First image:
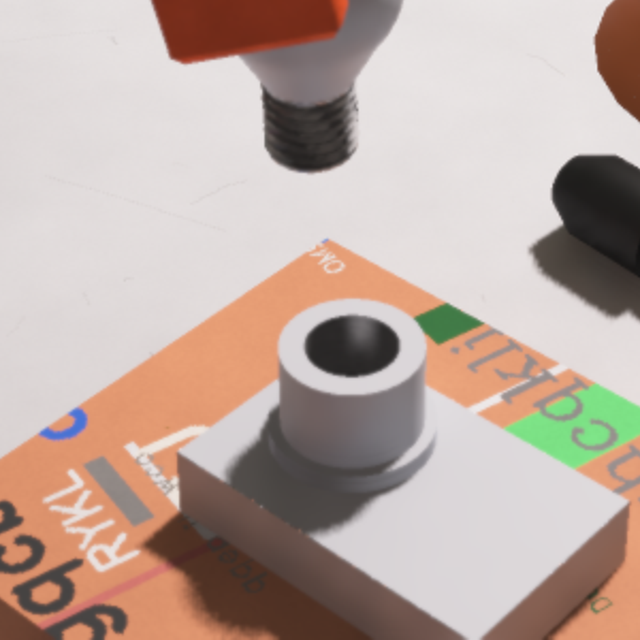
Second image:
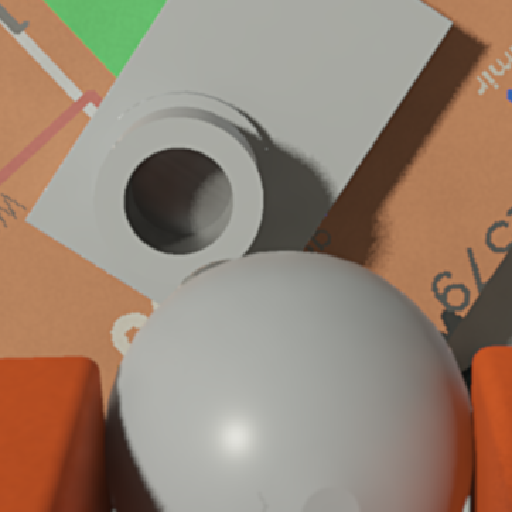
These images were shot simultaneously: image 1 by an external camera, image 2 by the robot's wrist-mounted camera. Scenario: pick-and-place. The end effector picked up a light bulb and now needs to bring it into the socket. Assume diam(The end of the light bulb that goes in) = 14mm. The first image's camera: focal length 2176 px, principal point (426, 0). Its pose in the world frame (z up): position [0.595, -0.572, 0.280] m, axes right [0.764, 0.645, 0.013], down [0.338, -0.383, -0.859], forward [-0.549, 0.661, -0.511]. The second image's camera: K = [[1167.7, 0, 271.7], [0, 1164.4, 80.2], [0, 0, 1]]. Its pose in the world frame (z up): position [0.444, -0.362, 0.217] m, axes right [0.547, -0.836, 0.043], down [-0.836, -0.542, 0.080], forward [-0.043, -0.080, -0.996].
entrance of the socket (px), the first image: (352, 345)
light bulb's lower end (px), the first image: (312, 143)
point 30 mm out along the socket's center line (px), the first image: (351, 190)
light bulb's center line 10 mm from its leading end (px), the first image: (309, 91)
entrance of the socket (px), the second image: (178, 201)
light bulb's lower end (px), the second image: (230, 322)
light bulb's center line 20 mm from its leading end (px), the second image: (264, 387)
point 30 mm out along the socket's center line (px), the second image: (168, 250)
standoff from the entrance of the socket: 42.8 mm
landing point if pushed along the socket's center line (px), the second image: (228, 234)
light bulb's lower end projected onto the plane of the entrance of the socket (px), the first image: (315, 371)
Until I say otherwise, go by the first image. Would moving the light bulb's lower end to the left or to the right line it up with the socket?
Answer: right
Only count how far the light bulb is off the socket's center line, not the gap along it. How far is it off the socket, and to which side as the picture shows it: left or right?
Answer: 5.7 mm to the left
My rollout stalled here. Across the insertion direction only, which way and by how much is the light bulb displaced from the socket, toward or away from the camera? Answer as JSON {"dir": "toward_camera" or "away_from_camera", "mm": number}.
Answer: {"dir": "toward_camera", "mm": 6.0}
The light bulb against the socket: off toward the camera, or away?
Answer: toward the camera
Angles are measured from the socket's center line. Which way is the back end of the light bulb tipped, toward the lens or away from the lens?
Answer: Toward the lens
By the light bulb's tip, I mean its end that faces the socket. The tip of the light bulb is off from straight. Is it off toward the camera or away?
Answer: away
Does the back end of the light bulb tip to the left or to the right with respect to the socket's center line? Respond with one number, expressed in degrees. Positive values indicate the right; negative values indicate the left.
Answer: -1.3
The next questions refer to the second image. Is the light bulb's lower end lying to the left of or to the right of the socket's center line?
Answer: right
